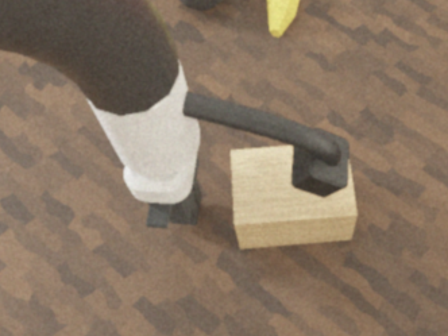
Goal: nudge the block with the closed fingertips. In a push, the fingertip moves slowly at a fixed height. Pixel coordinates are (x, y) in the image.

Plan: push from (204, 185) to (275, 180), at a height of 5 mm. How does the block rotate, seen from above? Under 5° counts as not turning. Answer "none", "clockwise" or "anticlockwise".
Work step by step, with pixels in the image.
In the image, it goes mostly right.
The center of mass is at (292, 196). Projected to the push's height, it's at (292, 206).
The push's line passes above the center of mass.
Pushing right, above the center of mass, turns it clockwise.
Answer: clockwise
